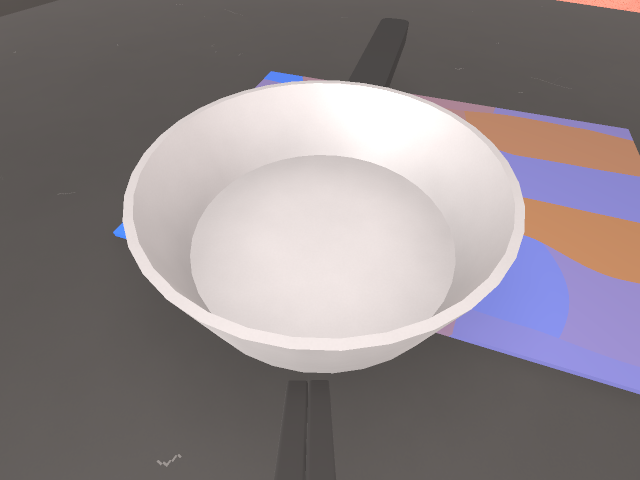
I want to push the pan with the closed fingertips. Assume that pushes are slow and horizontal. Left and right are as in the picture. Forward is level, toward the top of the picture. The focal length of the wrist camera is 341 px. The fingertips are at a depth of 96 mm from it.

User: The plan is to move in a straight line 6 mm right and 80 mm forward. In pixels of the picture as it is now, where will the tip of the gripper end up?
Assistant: (325, 209)

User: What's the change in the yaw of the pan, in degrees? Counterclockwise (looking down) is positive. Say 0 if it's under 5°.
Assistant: 0
